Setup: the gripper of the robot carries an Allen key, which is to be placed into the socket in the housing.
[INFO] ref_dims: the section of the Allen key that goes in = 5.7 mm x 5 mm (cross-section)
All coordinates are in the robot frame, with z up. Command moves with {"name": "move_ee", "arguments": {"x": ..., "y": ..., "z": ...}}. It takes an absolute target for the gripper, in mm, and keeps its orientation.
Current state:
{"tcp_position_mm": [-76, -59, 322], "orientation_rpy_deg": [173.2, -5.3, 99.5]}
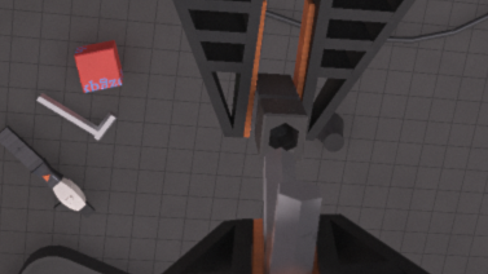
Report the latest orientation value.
[173.2, -5.3, 99.5]
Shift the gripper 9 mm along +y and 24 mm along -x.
{"name": "move_ee", "arguments": {"x": -100, "y": -50, "z": 322}}
